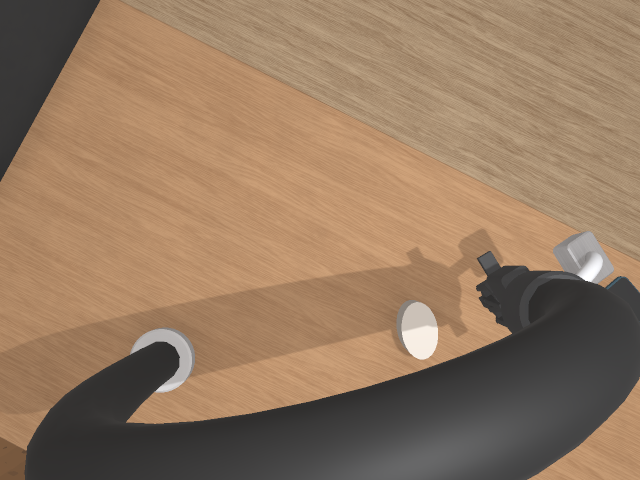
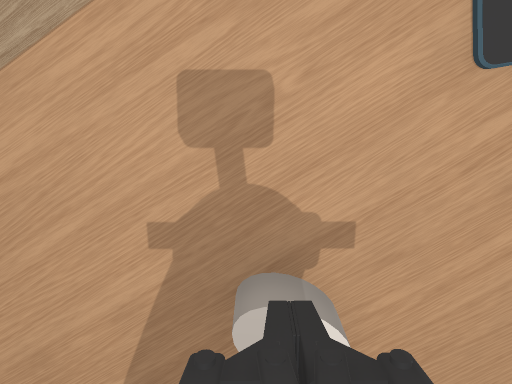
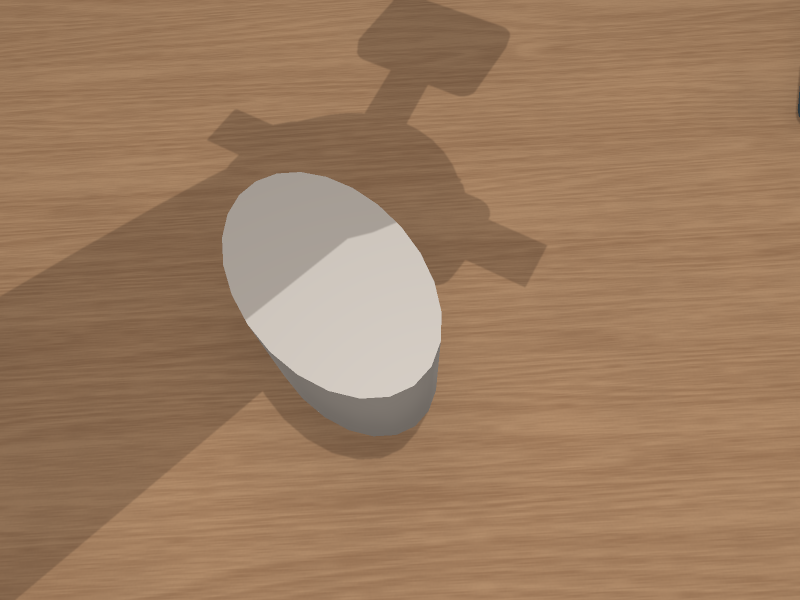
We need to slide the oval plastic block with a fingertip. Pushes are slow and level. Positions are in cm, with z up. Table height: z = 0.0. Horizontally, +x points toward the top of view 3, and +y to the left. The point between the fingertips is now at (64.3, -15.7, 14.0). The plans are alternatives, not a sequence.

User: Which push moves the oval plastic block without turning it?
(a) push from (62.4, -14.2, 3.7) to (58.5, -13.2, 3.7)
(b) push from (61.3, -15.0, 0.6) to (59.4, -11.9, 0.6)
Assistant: (a)
